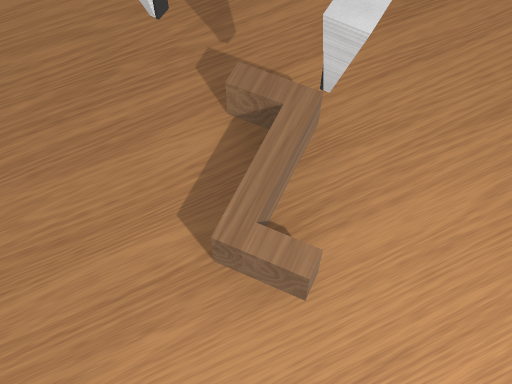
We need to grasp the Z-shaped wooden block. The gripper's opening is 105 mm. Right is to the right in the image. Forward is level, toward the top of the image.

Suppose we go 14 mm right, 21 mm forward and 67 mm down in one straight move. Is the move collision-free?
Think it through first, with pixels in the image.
Path of the gripper's tip: (241, 47) to (264, 92)
Height above the table: 93 mm to 25 mm
Nothing is in the way.
Answer: Yes.
